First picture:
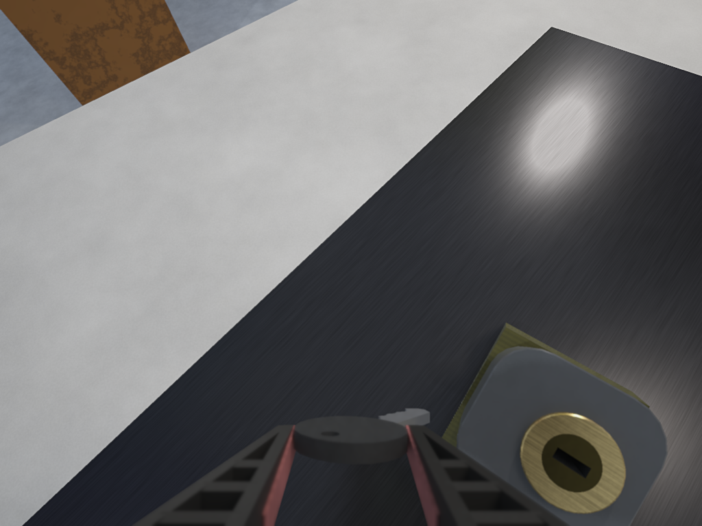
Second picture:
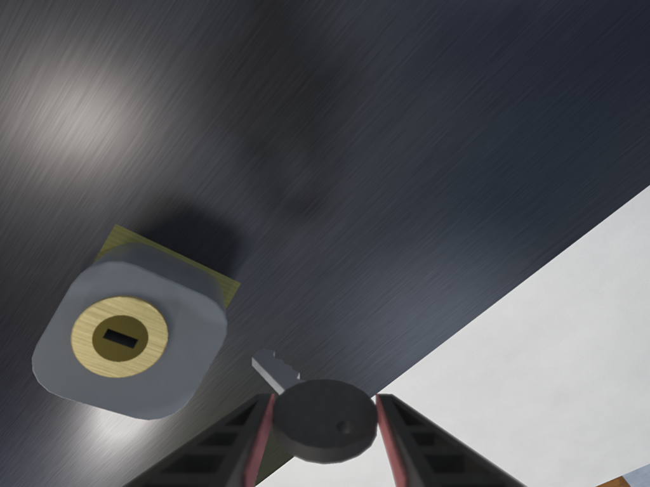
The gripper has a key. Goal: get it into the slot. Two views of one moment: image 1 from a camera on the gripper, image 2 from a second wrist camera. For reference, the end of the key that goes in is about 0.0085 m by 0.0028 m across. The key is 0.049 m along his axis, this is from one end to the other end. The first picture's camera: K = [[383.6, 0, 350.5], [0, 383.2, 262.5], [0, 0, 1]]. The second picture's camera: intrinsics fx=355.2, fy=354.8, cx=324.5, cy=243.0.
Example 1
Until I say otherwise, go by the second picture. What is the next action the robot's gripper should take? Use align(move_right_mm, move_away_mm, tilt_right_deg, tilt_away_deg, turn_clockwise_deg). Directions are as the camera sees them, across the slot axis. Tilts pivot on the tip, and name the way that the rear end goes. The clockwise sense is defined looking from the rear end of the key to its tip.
align(-40.5, -5.2, -17, 2, 30)

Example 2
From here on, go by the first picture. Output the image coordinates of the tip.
(420, 413)

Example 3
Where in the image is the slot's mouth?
(571, 462)

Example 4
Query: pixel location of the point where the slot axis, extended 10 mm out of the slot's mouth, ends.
(580, 474)

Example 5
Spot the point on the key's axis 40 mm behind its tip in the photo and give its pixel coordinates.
(340, 440)

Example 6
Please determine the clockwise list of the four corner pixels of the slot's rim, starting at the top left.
(557, 447), (591, 468), (585, 478), (552, 457)

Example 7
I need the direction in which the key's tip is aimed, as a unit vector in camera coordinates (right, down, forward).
[0.58, 0.17, 0.80]

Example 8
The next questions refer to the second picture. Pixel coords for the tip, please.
(260, 353)

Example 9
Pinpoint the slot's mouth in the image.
(120, 338)

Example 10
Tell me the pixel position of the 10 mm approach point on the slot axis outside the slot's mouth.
(112, 355)

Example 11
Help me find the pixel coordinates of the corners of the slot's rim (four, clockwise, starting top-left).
(107, 328), (138, 339), (133, 348), (102, 337)

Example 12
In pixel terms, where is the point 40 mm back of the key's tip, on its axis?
(334, 425)

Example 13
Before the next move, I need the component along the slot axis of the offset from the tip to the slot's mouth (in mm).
2 mm

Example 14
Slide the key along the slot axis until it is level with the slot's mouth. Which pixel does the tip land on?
(259, 351)

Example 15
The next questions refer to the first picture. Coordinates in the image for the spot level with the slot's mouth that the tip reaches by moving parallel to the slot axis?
(421, 412)

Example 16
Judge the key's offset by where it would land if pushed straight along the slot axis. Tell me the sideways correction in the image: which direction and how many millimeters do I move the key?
Right, 40 mm

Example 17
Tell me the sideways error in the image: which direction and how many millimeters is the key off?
Left, 40 mm

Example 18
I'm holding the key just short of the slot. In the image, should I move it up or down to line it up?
down

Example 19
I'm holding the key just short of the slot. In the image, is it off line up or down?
up
